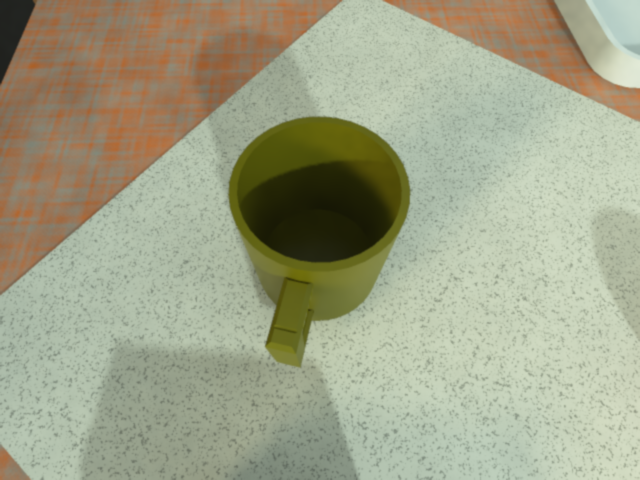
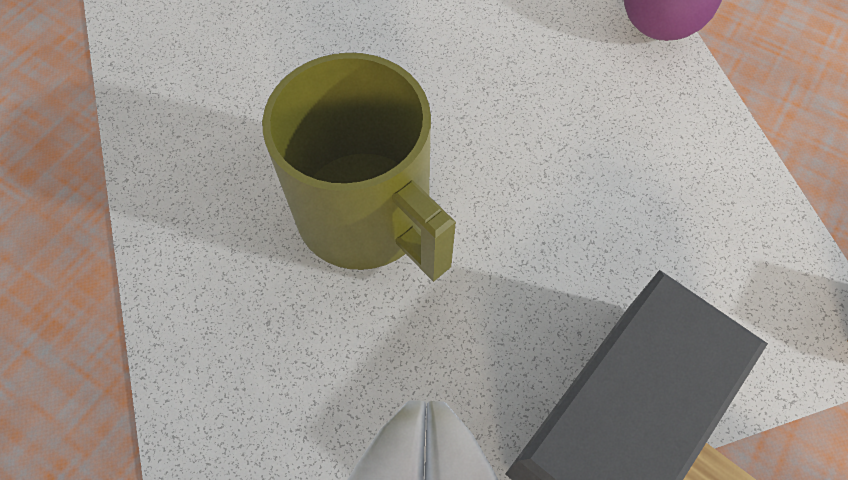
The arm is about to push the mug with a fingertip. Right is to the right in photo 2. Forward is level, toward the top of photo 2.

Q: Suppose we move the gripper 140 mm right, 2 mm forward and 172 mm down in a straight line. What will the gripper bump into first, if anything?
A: The mallet
